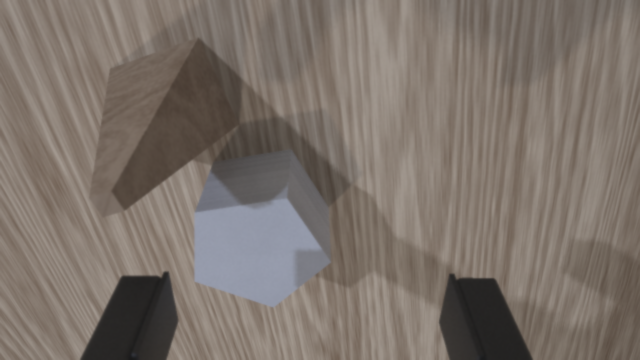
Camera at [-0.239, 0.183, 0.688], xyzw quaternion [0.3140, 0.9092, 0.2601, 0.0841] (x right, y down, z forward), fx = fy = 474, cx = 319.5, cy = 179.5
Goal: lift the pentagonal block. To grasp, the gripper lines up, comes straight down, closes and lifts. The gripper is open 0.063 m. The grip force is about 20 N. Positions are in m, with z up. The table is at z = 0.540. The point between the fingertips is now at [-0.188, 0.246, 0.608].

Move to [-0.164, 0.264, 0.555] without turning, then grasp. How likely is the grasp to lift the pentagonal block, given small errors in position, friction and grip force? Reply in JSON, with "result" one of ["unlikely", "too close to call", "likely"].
{"result": "too close to call"}
